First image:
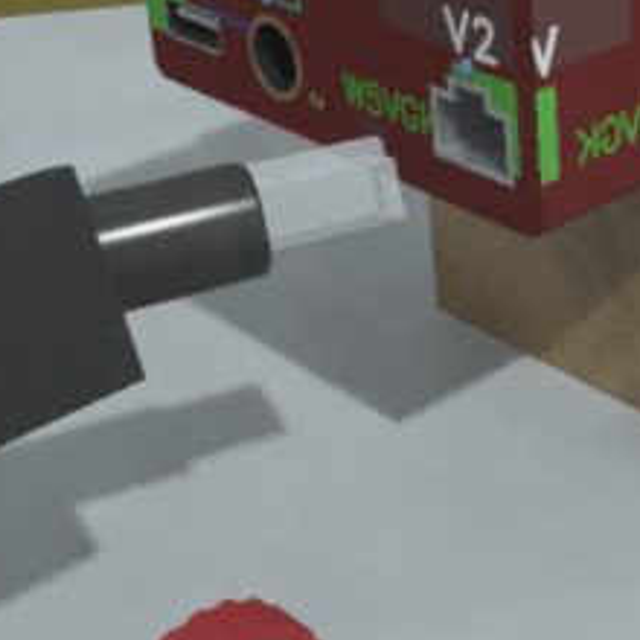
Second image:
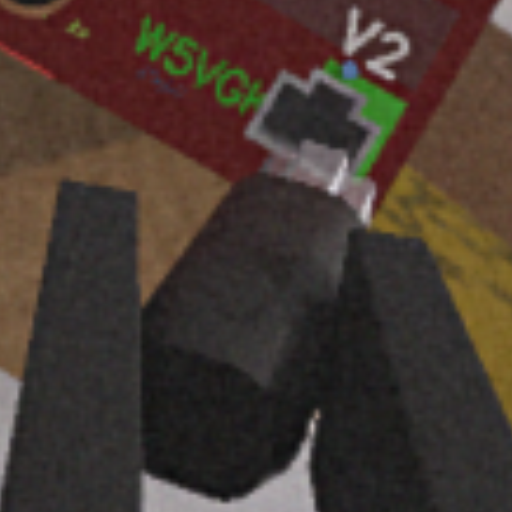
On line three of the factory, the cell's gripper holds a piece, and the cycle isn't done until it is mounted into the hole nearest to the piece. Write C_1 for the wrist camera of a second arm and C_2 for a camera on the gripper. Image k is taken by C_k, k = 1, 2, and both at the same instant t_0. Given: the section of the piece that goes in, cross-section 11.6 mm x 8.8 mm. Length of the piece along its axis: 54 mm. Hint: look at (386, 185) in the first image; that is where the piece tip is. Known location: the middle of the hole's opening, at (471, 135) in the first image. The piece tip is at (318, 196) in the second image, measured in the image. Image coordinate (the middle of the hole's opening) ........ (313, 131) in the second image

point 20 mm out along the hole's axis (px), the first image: (329, 192)
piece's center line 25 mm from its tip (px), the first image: (156, 241)
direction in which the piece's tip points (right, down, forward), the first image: [0.88, -0.21, 0.43]
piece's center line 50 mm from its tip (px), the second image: (208, 395)
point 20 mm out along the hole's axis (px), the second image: (337, 216)
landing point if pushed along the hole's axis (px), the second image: (305, 144)
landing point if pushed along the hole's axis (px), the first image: (472, 150)
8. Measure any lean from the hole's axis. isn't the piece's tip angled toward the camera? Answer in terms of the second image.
no
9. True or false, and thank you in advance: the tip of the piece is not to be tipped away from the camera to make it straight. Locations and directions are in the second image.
True
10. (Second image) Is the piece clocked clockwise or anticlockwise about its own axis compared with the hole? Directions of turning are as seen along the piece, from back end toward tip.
anticlockwise
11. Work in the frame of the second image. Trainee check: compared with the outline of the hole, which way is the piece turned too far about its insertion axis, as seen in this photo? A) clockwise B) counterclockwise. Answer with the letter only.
B
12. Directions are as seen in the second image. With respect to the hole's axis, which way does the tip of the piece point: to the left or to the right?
right
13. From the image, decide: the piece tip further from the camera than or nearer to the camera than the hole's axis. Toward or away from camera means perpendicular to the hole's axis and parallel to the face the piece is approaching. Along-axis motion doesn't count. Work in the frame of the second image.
further
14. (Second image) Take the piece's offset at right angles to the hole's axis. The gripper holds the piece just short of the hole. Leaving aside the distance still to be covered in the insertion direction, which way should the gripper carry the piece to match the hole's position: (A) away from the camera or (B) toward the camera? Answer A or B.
B
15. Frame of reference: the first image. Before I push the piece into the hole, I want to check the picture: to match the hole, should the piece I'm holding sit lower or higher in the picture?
higher
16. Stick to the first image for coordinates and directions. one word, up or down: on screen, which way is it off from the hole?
down
